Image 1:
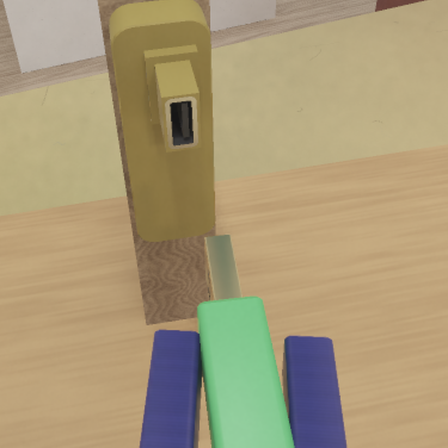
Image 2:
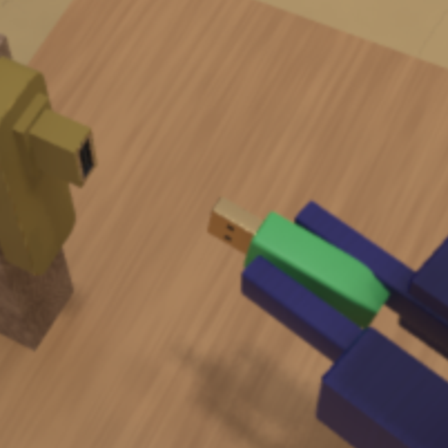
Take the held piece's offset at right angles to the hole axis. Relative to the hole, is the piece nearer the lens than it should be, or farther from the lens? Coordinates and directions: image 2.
Farther
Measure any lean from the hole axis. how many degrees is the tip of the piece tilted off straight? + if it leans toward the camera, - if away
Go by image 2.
+5°
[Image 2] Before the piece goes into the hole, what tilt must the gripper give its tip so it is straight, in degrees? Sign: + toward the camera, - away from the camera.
-5°
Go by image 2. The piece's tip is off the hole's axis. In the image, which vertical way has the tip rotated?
Up
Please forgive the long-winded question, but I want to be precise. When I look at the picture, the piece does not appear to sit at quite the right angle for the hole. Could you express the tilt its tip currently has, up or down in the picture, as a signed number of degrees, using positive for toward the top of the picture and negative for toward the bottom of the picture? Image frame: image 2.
+6°
